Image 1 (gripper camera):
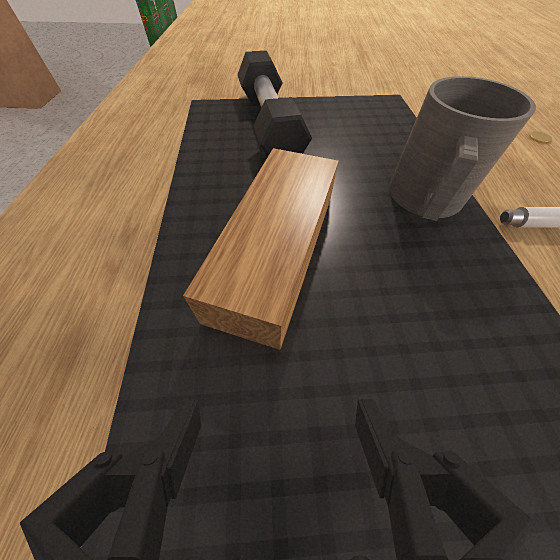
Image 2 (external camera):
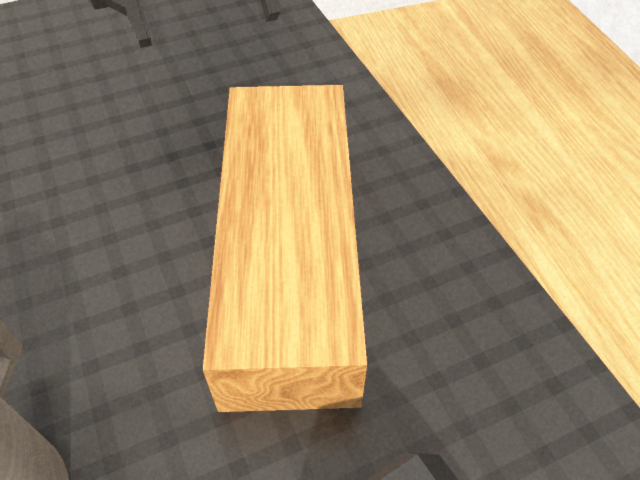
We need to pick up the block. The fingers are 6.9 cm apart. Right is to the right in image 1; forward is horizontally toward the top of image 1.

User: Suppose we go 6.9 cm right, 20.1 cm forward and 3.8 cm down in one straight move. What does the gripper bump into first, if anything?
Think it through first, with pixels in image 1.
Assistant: Path of the gripper's tip: [278, 412] to [348, 189]
Height above the table: 5.0 cm to 1.2 cm
After 5.4 cm, a finger hits the block at [247, 315].
Answer: The block
